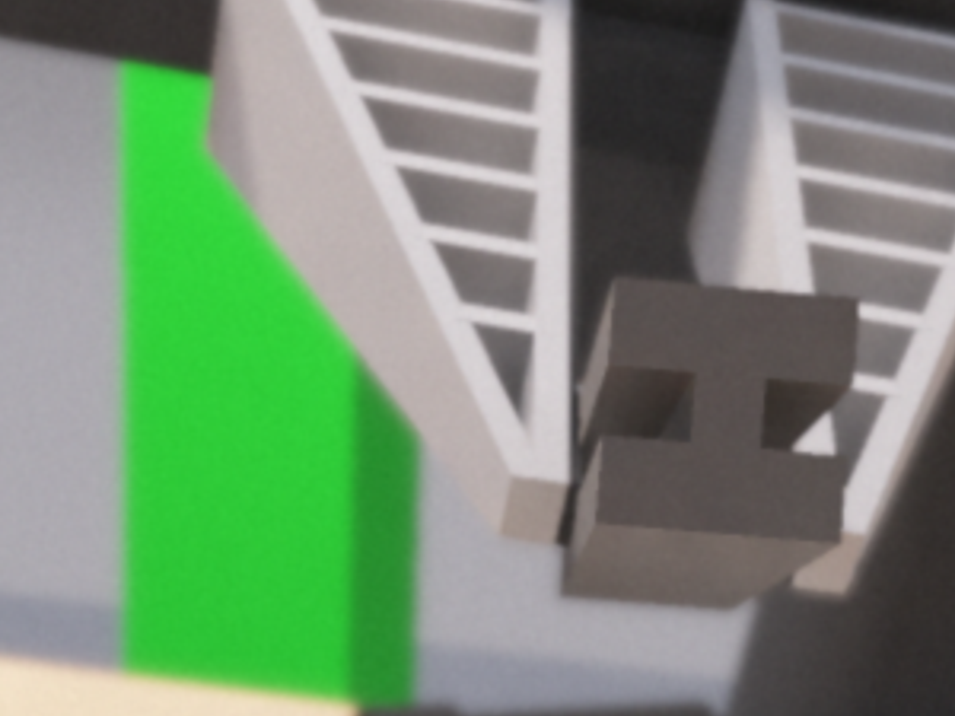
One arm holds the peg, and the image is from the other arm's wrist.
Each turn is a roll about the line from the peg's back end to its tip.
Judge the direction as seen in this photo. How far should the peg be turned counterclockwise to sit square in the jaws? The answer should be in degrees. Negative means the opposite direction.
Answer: -4
